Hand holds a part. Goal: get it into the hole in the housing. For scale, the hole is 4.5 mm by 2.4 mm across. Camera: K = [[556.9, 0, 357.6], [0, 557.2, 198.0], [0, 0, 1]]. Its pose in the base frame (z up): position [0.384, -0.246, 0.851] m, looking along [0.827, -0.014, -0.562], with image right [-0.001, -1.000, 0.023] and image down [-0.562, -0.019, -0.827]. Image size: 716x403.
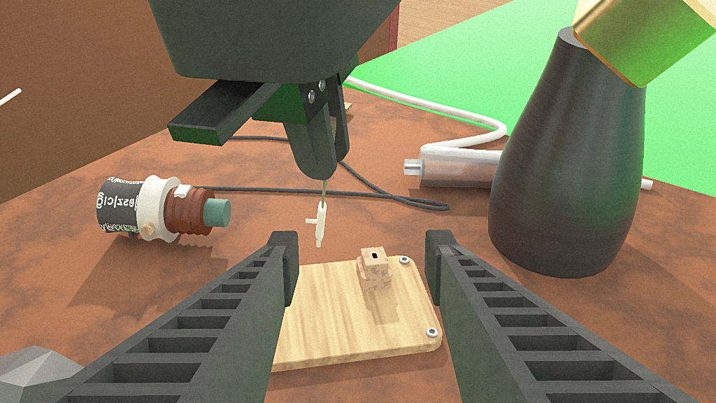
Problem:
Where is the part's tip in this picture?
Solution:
x=318, y=244
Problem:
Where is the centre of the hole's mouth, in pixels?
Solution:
x=374, y=255
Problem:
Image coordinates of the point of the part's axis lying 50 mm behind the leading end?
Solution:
x=329, y=141
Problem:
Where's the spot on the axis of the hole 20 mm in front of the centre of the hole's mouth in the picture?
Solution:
x=376, y=223
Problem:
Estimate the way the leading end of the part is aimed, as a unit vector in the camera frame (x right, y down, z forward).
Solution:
[-0.12, 0.84, 0.53]
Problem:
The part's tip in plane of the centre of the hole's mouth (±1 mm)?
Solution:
No
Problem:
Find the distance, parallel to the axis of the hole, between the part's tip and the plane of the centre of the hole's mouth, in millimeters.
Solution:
25.6 mm
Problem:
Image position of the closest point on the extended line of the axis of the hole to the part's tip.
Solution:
x=376, y=213
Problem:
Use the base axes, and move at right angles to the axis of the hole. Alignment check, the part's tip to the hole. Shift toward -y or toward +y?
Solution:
-y
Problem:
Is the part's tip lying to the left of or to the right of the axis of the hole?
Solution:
Left
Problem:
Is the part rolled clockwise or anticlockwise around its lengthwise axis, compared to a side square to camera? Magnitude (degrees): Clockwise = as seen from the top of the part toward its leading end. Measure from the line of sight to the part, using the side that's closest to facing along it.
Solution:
Unclear from this view: somewhere between 34.0° clockwise and 12.0° anticlockwise. A closer look or another angle would help.
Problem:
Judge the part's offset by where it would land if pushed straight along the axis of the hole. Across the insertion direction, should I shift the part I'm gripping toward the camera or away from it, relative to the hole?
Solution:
I should shift it away from the camera.
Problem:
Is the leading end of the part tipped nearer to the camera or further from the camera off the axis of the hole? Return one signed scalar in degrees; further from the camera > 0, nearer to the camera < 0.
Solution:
-1.9
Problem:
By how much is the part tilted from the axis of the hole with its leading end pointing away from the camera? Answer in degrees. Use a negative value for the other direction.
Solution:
-1.9
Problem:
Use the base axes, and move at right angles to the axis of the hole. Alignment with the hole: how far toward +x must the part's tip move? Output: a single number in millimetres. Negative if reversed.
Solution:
23.9
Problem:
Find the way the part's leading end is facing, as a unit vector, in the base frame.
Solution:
[-0.03, 0.10, -0.99]
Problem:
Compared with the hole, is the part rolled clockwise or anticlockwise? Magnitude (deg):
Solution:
Can't tell exactly from this view: somewhere between 18.0° clockwise and 28.0° anticlockwise. A closer look or another angle would help.
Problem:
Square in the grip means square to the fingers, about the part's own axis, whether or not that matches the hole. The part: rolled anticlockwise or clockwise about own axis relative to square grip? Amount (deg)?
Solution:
Unclear from this view: probably between 8.0° anticlockwise and 54.0° anticlockwise. I'd look again from closer, or from another side.
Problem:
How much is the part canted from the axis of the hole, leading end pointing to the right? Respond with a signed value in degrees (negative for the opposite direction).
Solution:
-5.7
